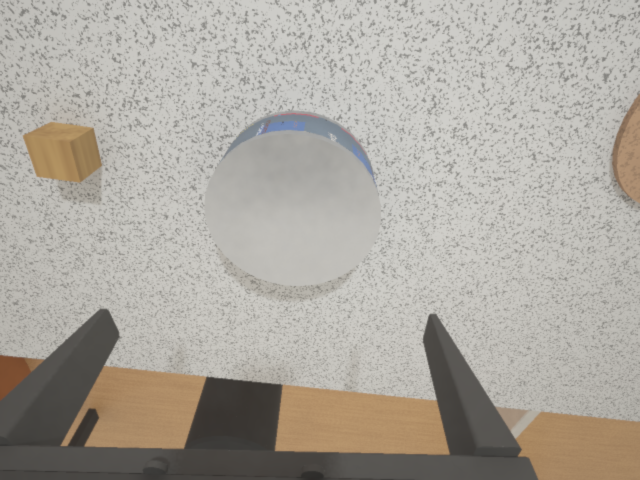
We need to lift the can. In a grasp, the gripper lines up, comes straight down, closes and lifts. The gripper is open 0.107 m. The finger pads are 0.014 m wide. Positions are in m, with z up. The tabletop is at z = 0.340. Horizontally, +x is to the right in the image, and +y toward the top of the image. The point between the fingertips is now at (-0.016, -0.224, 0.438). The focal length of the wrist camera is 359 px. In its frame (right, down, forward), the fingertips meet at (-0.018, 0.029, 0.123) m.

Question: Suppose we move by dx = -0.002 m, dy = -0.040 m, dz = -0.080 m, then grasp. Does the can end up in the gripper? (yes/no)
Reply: no

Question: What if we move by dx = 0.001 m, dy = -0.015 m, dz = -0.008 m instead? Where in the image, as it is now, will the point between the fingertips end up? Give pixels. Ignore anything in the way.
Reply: (277, 333)

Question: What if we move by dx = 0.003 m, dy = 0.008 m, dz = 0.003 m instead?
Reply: (276, 316)
